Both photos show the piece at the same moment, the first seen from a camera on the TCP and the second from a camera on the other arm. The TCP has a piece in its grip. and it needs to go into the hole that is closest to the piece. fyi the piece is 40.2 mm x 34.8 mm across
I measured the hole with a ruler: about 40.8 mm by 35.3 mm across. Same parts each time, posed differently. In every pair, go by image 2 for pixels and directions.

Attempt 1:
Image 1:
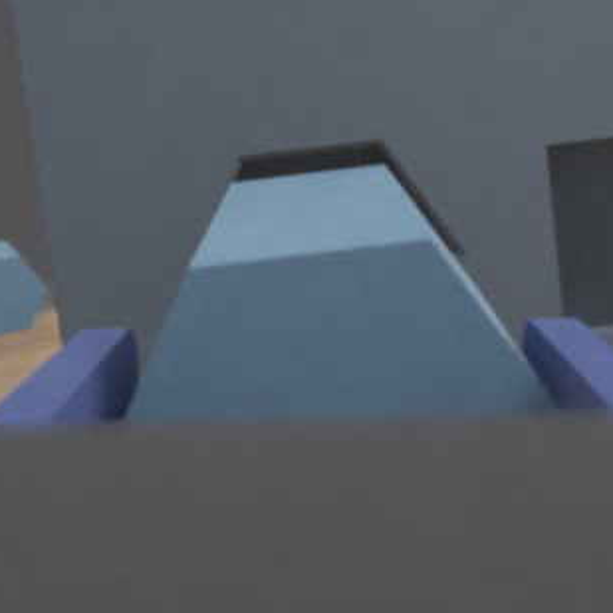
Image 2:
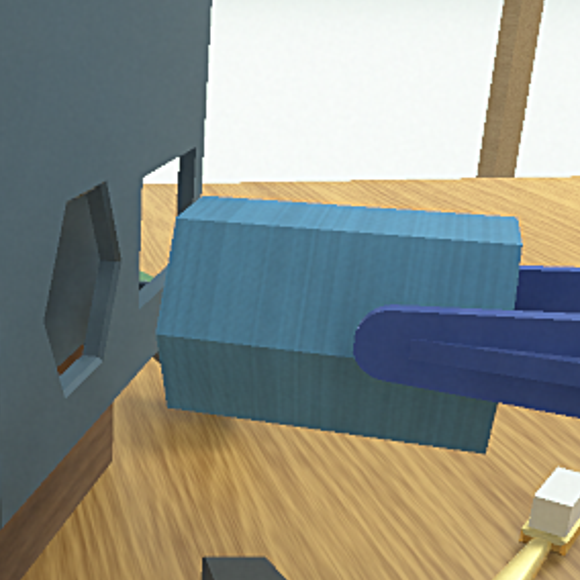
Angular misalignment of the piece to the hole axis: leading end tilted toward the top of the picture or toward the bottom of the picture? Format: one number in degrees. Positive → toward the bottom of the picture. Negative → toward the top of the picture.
0
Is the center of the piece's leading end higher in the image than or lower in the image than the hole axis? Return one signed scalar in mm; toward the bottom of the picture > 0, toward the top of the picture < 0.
0.2
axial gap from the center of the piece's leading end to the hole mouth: 19.4 mm

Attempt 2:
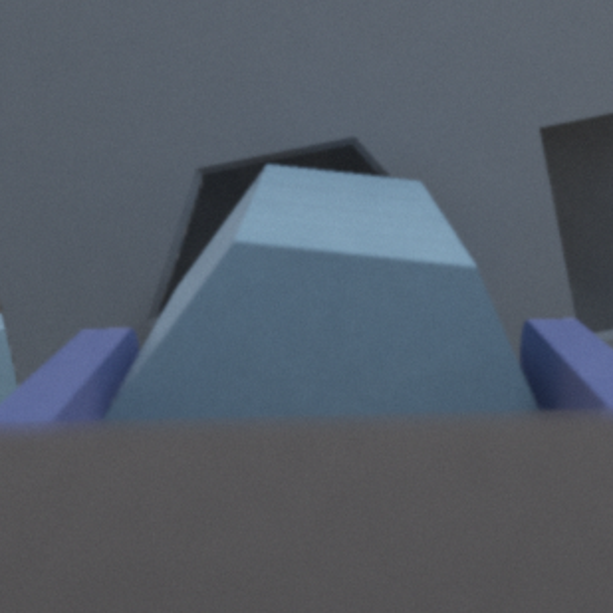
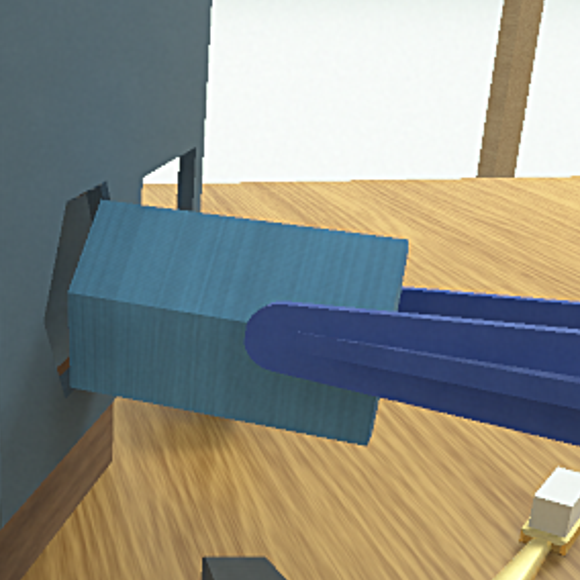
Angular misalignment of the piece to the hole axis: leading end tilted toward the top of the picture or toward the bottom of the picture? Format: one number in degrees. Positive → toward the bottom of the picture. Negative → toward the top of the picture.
-3
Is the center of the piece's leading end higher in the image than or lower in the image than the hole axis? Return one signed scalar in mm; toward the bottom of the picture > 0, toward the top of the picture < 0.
1.1
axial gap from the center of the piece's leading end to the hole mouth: 2.1 mm
